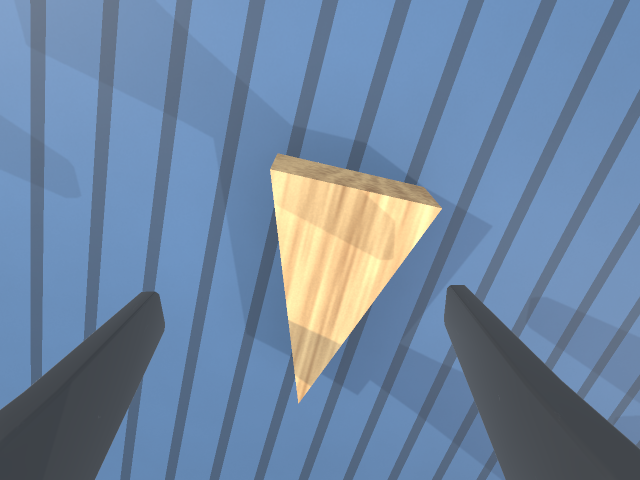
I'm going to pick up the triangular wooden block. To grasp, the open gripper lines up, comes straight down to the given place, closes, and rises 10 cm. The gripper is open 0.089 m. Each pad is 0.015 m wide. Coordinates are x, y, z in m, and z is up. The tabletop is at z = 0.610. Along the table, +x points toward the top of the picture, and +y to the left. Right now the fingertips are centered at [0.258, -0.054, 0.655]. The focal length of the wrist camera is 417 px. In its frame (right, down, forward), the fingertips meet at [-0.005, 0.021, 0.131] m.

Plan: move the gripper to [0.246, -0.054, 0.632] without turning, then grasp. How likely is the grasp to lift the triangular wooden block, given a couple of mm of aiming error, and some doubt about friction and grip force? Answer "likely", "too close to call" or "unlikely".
too close to call

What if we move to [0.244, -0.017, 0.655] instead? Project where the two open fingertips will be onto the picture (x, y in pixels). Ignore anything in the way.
[58, 347] and [329, 341]

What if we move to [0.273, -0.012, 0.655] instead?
[17, 265] and [313, 259]

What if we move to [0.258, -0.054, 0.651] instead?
[166, 302] and [441, 296]

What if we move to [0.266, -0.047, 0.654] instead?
[139, 284] and [427, 278]

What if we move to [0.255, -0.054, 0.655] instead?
[163, 317] and [444, 311]

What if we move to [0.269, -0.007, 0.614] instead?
[77, 229] and [302, 224]
